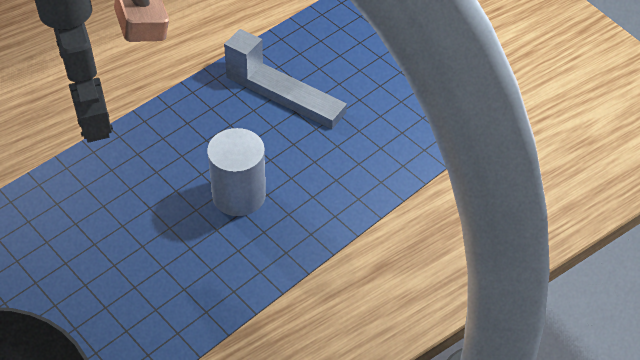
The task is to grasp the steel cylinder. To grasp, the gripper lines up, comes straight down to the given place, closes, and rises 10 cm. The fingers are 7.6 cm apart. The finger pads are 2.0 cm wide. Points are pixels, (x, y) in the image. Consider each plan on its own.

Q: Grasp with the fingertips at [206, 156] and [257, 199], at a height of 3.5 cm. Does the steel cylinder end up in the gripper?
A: Yes.

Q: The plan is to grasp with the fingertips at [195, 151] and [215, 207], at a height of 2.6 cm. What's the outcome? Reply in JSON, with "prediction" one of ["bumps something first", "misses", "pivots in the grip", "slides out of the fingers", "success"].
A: {"prediction": "slides out of the fingers"}

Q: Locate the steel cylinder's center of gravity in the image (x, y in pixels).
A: [237, 172]

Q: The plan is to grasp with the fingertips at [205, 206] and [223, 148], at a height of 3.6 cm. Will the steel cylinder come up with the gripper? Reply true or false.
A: false

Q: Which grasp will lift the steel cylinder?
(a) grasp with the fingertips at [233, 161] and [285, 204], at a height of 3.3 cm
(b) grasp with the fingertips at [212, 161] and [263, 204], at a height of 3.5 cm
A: (b)

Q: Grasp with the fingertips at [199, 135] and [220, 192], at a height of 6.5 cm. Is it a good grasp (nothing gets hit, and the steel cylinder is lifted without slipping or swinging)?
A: No

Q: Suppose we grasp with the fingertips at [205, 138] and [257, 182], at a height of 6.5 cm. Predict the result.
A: It's held firmly, and lifts cleanly.

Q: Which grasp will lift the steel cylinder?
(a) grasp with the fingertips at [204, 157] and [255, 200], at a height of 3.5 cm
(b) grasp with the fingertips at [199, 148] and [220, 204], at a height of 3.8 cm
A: (a)

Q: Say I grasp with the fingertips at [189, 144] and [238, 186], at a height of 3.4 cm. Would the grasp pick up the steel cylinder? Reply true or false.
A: false

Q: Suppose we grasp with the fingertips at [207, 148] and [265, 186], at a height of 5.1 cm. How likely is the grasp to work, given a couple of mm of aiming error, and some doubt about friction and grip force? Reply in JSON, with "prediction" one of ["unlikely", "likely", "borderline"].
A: {"prediction": "likely"}
